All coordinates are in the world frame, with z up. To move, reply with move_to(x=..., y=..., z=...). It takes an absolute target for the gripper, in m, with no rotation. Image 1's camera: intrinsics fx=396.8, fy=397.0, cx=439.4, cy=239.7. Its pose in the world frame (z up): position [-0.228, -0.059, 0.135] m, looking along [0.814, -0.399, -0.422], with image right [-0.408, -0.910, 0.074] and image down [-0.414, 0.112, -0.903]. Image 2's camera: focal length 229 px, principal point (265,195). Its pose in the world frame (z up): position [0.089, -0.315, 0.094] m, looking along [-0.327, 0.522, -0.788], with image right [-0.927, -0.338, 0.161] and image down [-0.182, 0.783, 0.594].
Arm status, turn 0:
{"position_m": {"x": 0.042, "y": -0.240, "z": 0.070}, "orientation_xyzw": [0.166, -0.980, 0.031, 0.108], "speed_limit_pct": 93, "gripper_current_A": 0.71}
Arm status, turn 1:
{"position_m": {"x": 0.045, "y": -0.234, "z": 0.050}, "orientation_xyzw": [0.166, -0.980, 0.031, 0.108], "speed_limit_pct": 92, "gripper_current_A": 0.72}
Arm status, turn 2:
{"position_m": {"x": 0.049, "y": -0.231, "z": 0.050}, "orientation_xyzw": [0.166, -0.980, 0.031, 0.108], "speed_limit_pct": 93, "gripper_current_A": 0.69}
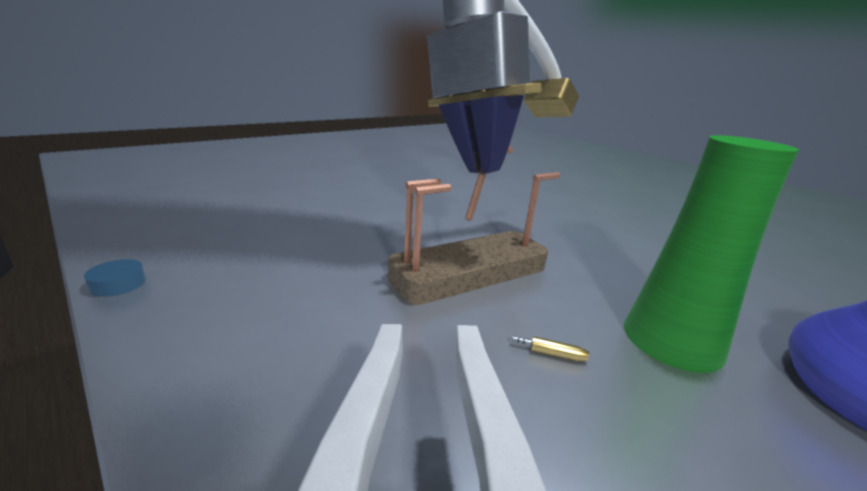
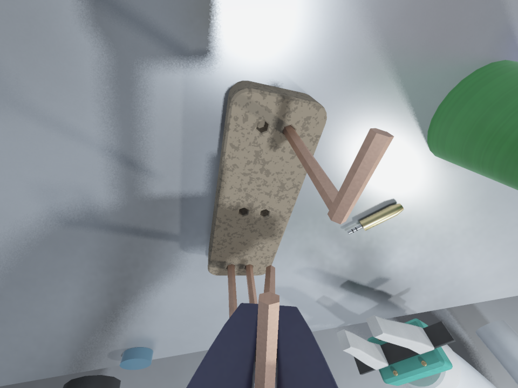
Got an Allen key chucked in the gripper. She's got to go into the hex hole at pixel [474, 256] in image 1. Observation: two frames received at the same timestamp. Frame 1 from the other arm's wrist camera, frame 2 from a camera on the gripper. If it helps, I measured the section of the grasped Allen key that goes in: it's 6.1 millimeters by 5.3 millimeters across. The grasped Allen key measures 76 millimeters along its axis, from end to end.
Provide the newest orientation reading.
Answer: [0.166, -0.980, 0.031, 0.108]
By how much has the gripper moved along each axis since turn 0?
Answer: {"x": 0.007, "y": 0.009, "z": -0.020}
